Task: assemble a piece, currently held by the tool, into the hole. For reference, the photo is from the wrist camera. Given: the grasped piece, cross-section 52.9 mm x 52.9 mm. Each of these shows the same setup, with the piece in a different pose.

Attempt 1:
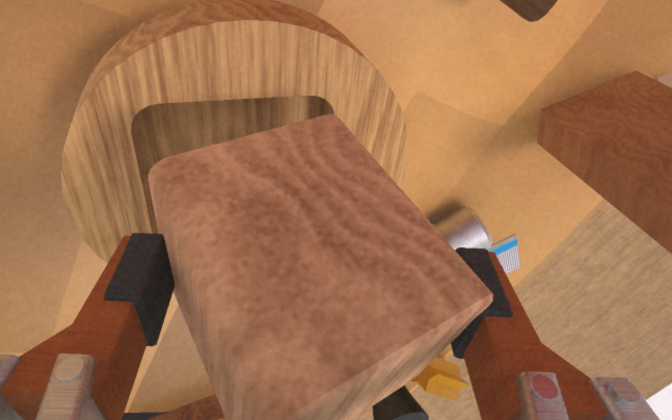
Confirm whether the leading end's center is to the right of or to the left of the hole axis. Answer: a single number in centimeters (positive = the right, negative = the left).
0.11
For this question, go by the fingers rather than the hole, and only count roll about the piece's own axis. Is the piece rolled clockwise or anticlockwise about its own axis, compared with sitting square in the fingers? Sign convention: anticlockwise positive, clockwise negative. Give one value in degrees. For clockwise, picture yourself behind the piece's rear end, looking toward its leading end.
-7
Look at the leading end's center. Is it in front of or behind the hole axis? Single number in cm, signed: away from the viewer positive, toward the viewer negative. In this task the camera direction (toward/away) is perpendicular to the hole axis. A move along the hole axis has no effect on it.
-0.55

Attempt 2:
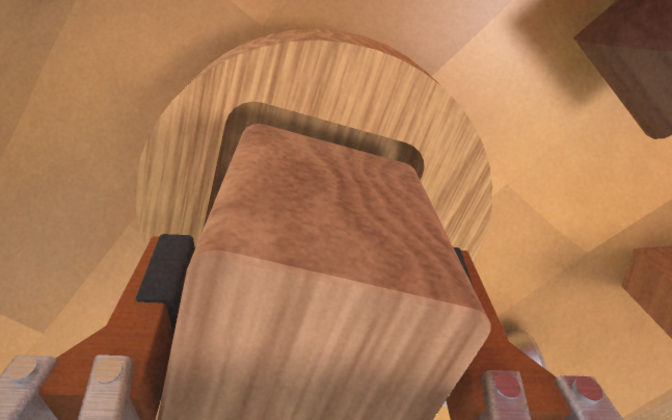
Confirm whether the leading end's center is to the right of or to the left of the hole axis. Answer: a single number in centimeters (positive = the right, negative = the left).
0.12
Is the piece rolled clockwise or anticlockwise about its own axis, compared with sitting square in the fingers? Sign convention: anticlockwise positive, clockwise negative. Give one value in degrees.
-13
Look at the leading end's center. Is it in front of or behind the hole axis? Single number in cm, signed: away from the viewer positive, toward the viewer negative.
0.22

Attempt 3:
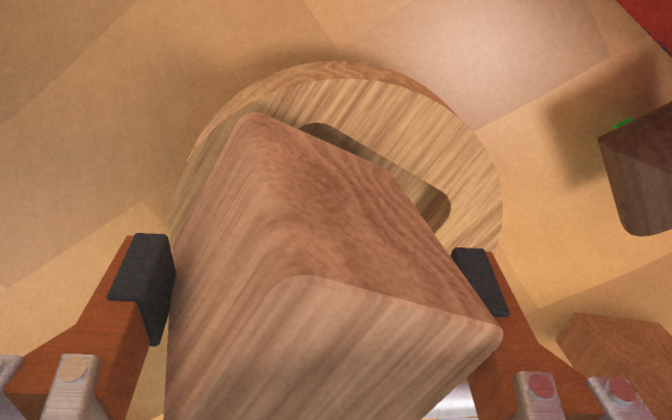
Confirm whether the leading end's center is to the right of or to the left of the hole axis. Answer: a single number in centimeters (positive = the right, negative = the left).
-1.58
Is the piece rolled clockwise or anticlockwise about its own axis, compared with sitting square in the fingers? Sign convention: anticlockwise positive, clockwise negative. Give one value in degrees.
-28
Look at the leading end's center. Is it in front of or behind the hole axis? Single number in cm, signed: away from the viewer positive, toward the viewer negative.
-1.22

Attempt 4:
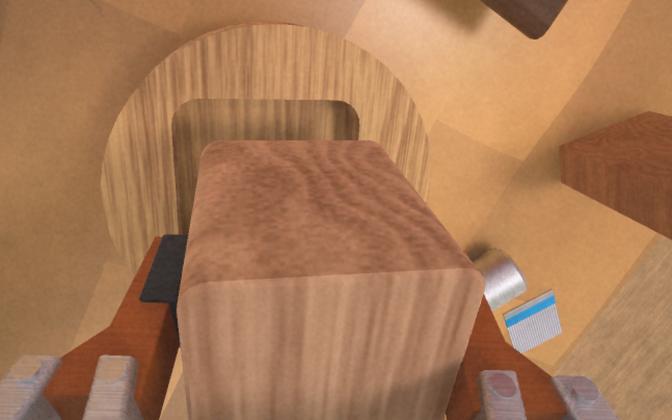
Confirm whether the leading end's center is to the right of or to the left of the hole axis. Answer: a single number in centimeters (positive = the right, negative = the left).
0.41
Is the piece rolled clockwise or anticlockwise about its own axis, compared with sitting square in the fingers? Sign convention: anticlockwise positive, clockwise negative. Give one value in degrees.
0
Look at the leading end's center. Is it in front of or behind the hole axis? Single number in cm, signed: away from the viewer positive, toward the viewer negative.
0.58
